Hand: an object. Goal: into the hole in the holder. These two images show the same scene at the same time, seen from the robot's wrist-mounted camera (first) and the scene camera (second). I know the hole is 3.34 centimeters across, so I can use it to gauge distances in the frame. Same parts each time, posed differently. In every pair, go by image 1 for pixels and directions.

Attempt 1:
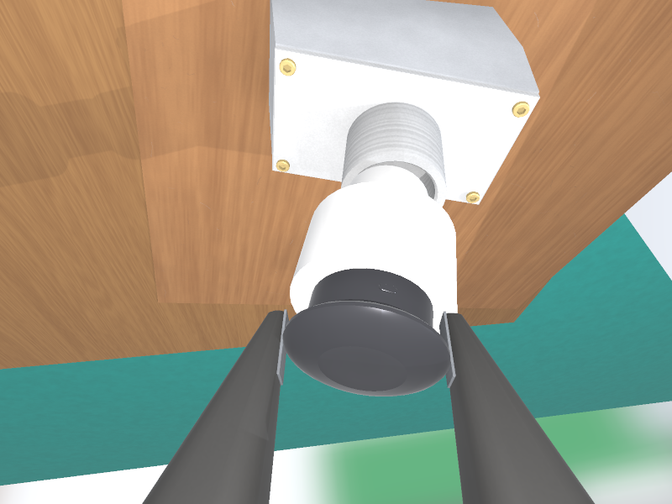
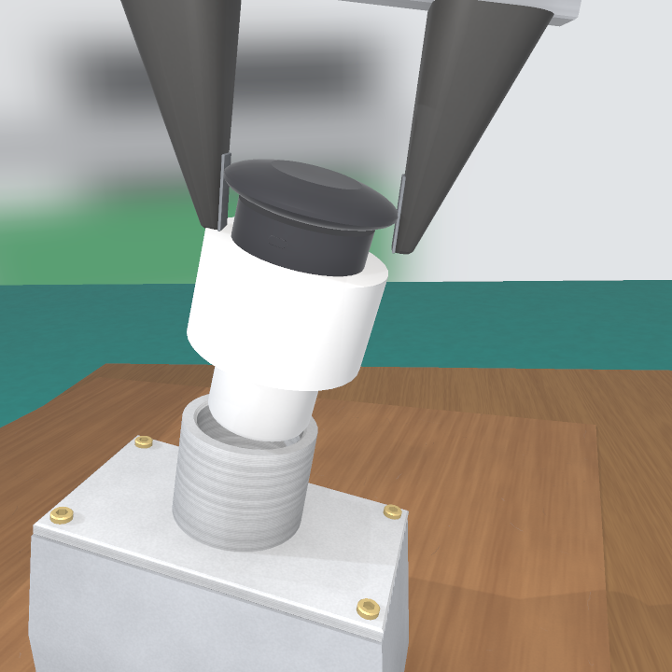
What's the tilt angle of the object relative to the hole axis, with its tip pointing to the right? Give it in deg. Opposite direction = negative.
+5

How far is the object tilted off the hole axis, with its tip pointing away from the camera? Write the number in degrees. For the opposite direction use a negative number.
+5

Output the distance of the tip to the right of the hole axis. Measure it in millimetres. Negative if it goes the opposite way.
-2.1

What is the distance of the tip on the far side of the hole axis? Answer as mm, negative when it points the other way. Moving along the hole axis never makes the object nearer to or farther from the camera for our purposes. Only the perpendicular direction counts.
-4.2

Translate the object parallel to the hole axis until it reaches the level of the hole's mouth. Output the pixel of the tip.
x=387, y=188

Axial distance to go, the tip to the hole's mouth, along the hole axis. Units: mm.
5.1 mm

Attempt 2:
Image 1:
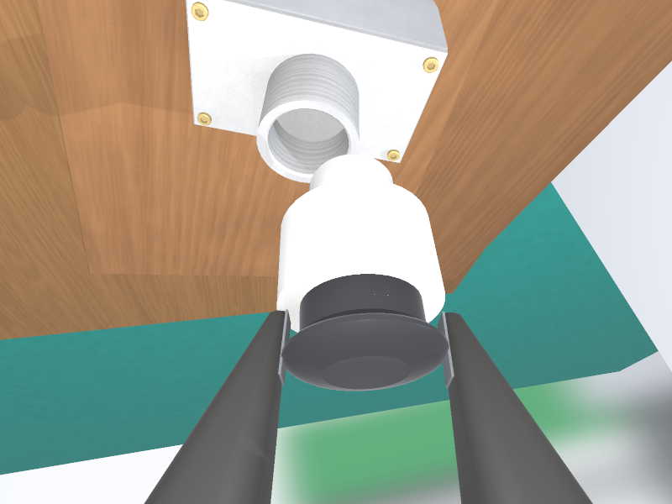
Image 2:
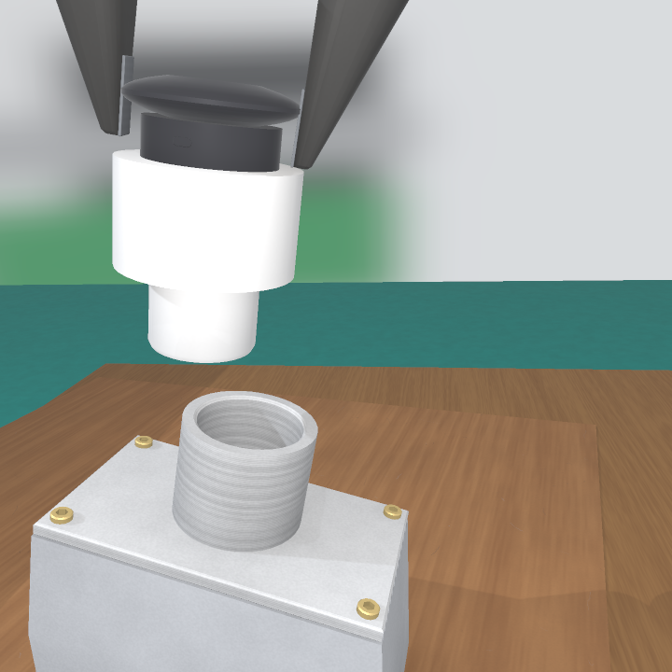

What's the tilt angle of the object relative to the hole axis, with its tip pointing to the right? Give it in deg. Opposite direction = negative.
-4

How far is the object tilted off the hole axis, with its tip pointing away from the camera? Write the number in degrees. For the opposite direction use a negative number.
0

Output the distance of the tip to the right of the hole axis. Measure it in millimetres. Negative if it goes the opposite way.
+17.7

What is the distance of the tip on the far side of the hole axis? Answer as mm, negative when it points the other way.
-1.5

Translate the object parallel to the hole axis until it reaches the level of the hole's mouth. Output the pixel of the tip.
x=351, y=145

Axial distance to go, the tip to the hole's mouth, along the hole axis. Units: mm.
22.8 mm
